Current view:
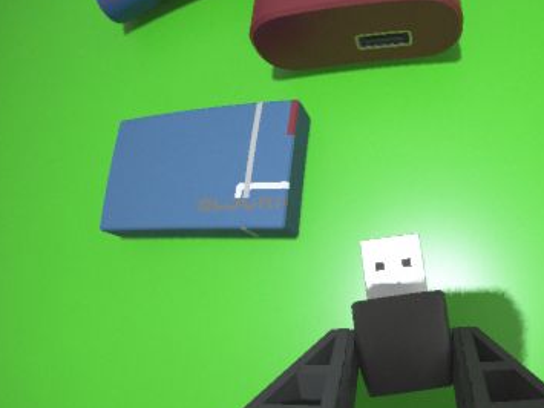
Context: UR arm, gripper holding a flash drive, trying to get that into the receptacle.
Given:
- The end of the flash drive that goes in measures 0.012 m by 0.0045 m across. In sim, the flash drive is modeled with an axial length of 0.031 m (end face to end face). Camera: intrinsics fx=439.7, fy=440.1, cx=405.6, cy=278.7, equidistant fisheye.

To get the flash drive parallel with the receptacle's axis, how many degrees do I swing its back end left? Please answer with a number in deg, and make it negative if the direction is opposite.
+5.0

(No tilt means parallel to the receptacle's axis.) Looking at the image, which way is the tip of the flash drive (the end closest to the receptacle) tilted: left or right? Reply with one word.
left

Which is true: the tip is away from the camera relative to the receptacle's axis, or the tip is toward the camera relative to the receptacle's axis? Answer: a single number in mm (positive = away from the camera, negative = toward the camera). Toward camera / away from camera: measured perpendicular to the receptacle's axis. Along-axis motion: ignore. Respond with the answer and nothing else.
-2.0
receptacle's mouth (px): (383, 40)
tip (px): (389, 238)
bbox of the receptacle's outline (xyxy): [357, 32, 409, 48]
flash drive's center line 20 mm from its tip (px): (403, 337)
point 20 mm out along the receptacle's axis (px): (386, 108)
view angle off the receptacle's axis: 52.4°
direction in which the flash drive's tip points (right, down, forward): [-0.14, -0.98, 0.12]
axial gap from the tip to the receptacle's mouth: 50.8 mm
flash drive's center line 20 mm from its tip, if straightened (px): (394, 338)
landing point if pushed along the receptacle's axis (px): (381, 35)
